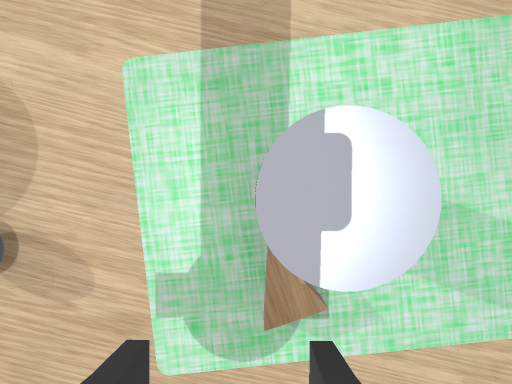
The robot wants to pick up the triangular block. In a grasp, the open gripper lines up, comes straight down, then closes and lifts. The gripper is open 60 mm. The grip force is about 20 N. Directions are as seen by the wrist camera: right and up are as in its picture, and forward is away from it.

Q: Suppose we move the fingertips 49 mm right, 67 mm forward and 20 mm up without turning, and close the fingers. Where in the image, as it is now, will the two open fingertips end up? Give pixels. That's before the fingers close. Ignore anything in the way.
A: (271, 272) and (376, 273)

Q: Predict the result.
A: The fingers miss it, and close on air.

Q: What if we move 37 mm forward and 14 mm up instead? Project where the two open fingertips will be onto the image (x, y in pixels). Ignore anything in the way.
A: (173, 300) and (297, 301)

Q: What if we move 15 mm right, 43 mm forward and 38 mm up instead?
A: (207, 247) and (326, 248)
